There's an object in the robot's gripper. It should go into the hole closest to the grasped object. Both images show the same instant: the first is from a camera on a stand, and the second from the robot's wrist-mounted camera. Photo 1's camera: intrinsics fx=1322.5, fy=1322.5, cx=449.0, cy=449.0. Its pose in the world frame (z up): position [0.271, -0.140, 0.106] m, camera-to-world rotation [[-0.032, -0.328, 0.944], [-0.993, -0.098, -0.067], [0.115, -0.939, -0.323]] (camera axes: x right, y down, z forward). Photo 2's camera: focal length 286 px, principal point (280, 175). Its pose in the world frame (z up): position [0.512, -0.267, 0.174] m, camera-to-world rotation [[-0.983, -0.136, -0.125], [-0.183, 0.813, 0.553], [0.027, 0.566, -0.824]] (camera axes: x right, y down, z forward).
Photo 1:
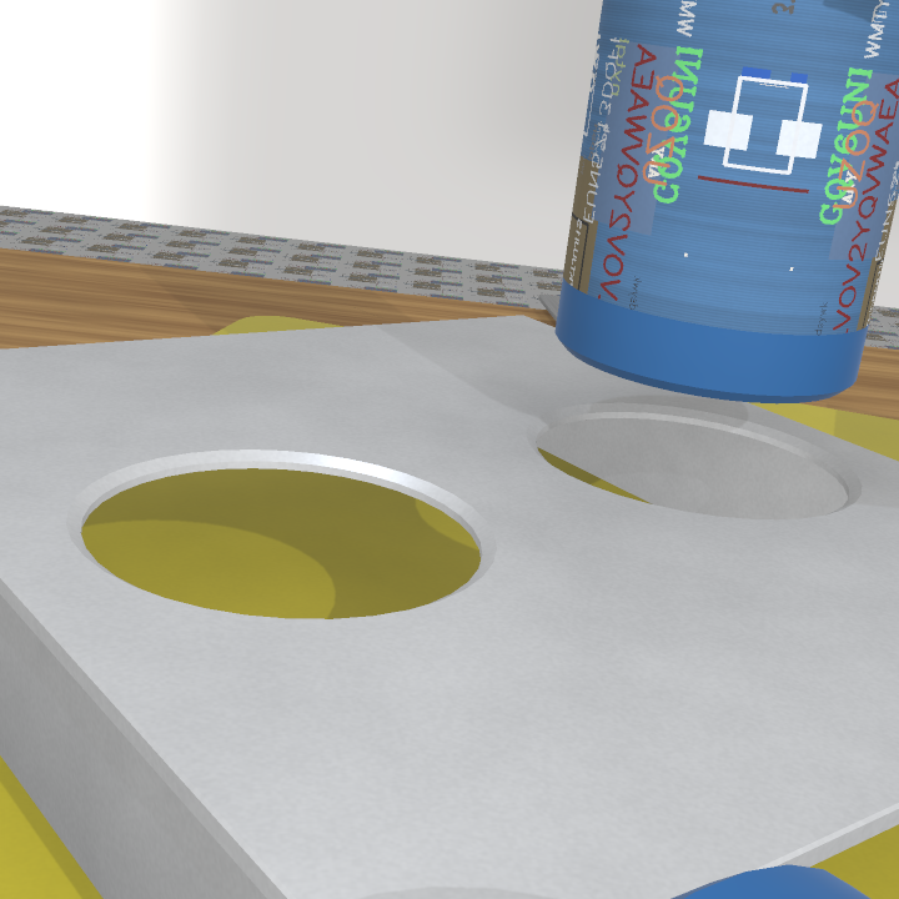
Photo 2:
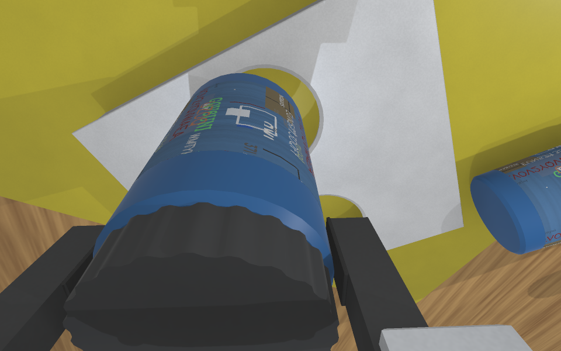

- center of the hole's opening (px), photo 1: (691, 454)
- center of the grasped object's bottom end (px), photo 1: (701, 360)
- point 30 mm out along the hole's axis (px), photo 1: (720, 299)
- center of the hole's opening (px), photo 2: (265, 124)
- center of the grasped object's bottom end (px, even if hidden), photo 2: (244, 132)
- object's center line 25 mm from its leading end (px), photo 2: (239, 158)
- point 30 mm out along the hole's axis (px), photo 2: (265, 152)
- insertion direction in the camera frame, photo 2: [-0.03, -0.57, 0.82]
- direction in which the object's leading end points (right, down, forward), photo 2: [-0.03, -0.57, 0.82]
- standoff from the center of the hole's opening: 15.7 mm
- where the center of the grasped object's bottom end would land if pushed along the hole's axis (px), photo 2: (246, 119)
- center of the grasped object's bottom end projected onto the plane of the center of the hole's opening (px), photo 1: (687, 437)

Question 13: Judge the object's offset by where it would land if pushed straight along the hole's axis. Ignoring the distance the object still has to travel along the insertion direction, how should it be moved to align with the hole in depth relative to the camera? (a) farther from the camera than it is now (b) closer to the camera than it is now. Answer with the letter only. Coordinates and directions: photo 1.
b

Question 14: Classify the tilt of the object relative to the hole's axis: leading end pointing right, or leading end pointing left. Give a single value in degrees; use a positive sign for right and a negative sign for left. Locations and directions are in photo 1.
0

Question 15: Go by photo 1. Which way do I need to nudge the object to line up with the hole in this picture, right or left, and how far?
Right, 1.4 mm

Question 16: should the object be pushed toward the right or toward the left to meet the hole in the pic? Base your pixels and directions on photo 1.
toward the right
